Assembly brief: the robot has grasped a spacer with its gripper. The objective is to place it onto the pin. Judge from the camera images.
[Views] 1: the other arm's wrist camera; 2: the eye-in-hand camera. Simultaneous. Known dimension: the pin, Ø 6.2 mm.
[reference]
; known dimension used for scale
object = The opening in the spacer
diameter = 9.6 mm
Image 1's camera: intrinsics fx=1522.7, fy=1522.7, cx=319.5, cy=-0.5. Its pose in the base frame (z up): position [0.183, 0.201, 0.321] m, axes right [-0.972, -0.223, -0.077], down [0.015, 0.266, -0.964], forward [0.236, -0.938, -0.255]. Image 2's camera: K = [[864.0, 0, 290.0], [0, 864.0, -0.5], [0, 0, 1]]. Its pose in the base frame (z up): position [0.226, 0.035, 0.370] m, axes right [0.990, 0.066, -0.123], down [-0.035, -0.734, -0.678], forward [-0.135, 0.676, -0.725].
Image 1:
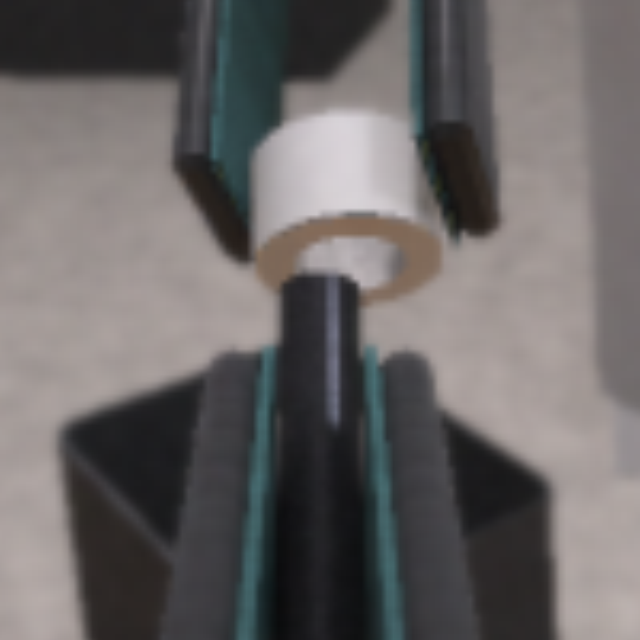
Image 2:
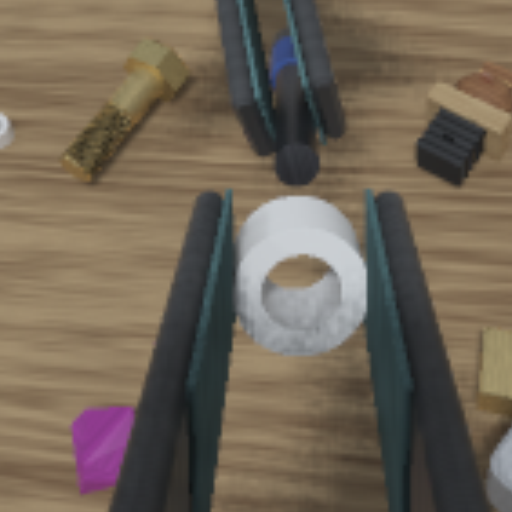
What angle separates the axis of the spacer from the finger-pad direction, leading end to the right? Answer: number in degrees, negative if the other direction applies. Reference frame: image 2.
-4

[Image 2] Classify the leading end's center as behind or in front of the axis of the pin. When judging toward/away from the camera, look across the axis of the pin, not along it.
Behind

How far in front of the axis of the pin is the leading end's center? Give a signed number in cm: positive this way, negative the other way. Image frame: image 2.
-0.93

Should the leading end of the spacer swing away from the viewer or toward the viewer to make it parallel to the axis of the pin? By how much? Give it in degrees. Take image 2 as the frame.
Toward, 1°

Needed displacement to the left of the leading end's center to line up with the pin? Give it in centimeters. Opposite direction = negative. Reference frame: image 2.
-0.05
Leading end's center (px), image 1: (350, 264)
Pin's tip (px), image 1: (320, 291)
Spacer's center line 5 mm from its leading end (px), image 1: (346, 213)
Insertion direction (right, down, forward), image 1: [0.00, 0.78, -0.63]
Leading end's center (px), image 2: (296, 254)
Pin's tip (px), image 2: (296, 165)
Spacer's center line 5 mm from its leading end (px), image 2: (298, 273)
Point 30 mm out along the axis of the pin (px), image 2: (301, 274)
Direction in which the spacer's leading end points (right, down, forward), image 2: [-0.06, -0.16, 0.99]
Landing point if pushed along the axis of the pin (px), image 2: (295, 229)
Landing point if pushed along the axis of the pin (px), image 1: (351, 344)
